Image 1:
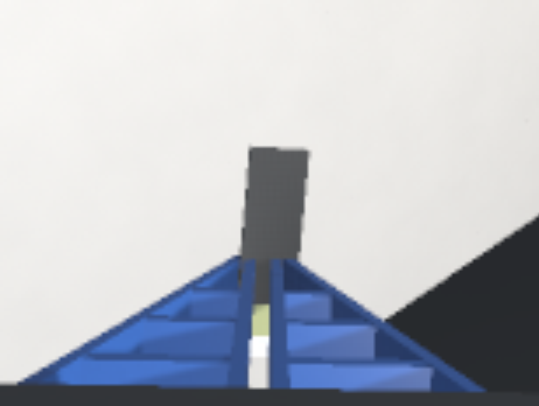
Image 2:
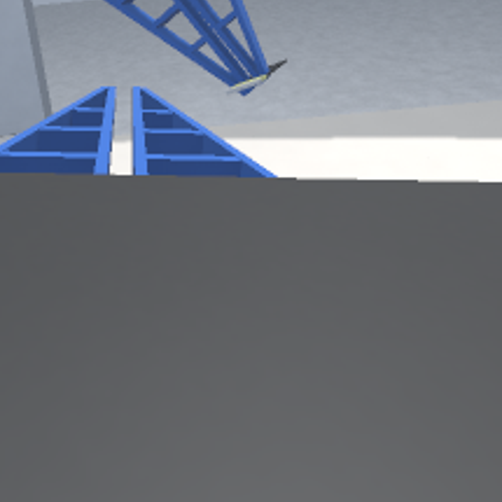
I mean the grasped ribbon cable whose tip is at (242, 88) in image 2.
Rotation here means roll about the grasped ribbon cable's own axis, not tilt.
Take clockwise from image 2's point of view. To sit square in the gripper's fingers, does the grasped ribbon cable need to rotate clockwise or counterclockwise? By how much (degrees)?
Counterclockwise, 17.3 degrees
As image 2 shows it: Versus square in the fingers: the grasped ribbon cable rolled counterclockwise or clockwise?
Clockwise
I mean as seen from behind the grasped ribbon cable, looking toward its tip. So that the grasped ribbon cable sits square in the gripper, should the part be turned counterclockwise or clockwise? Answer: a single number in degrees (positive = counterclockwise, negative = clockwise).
-17.3
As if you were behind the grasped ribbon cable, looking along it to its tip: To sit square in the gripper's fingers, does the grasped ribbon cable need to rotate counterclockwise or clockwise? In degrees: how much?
Clockwise, 17.3 degrees
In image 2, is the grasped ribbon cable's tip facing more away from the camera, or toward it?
Toward
